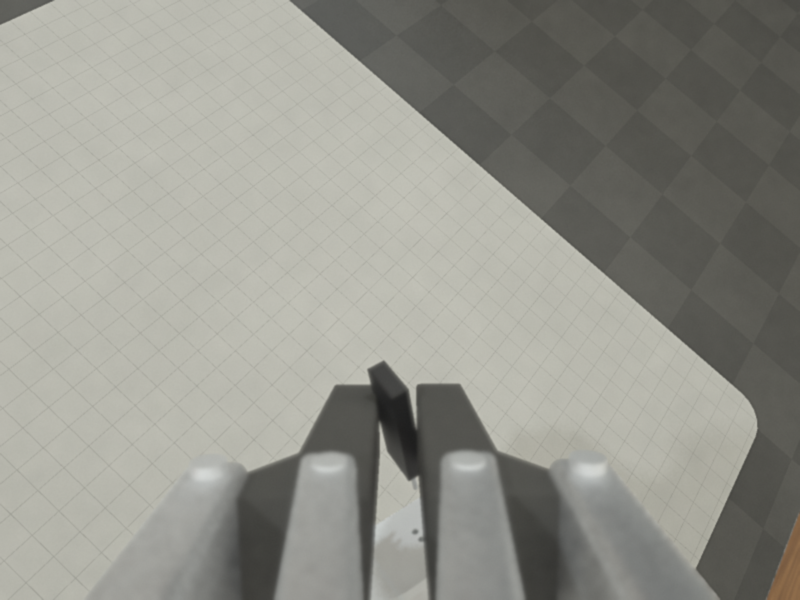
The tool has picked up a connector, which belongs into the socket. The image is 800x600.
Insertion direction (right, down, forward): [0.19, 0.86, 0.47]
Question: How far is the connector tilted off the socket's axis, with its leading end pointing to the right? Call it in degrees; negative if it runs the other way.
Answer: -1
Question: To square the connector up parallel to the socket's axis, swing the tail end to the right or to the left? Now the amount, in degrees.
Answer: 1 degree left
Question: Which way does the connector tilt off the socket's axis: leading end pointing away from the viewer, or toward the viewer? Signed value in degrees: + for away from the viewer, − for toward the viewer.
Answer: 13
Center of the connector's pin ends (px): (408, 478)
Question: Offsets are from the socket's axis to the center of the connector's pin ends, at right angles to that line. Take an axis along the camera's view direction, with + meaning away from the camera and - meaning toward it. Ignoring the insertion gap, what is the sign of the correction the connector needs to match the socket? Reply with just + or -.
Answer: -
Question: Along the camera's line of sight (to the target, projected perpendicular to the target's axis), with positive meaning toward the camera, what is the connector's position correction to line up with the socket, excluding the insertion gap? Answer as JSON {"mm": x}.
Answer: {"mm": 3}
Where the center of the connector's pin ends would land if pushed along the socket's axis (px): (420, 525)
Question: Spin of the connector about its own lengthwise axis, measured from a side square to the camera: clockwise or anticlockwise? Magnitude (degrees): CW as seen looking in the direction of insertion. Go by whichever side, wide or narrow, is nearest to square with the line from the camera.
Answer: 21 degrees anticlockwise
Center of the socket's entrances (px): (421, 538)
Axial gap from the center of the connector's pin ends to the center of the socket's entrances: 14 mm
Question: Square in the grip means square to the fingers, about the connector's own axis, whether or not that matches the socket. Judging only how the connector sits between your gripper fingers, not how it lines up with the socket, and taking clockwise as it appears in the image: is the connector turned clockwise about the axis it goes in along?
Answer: No
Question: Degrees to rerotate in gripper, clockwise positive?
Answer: +31°
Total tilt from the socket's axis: 13 degrees
